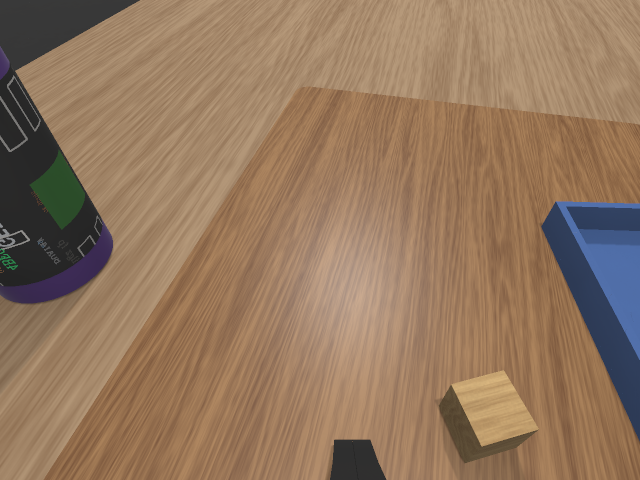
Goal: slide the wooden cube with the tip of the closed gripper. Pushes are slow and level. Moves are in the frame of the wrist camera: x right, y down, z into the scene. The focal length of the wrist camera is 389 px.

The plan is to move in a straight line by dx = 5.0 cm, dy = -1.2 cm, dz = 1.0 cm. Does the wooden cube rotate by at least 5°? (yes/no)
yes
